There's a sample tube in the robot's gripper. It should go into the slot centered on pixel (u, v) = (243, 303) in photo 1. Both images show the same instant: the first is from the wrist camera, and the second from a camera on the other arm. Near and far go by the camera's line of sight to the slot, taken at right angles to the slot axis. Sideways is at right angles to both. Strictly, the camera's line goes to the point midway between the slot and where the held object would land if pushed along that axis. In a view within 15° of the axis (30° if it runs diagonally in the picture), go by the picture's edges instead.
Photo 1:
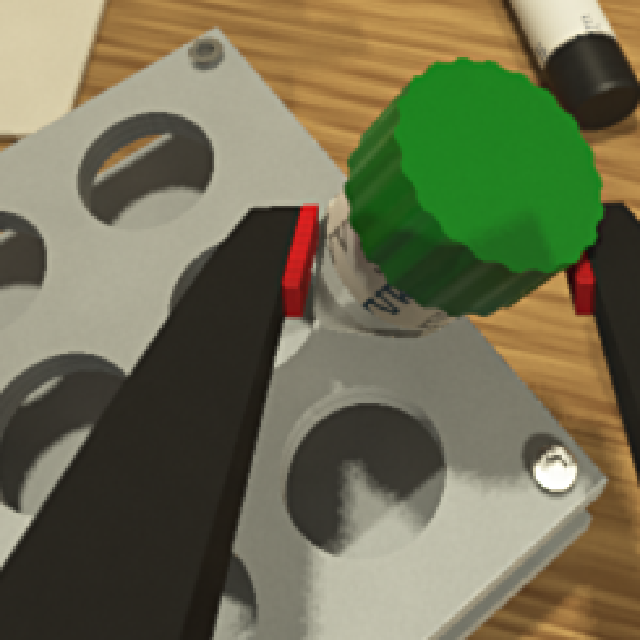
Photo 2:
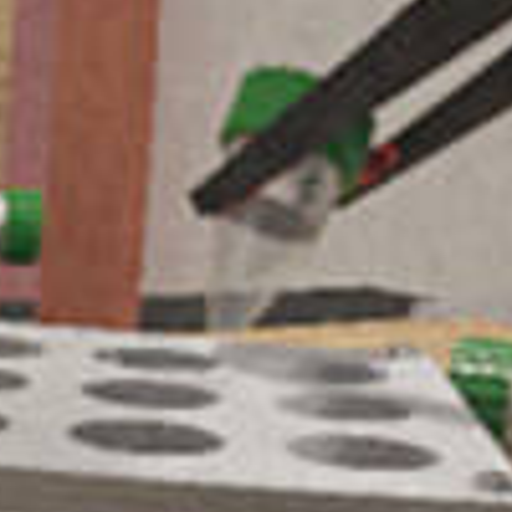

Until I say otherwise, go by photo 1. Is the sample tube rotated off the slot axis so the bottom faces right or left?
left
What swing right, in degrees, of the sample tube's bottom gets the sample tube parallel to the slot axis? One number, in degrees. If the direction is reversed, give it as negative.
+28
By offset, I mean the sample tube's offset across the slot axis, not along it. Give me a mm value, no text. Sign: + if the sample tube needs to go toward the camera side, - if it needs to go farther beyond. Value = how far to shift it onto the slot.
-8.9
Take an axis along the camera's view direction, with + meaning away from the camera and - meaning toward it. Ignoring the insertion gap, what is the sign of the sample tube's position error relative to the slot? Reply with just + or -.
-
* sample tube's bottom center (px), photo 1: [331, 312]
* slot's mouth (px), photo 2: [155, 359]
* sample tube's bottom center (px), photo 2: [220, 330]
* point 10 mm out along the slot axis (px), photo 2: [160, 307]
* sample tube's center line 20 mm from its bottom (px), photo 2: [256, 239]
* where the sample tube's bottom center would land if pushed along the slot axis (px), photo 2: [218, 354]
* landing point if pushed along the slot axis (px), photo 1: [334, 324]
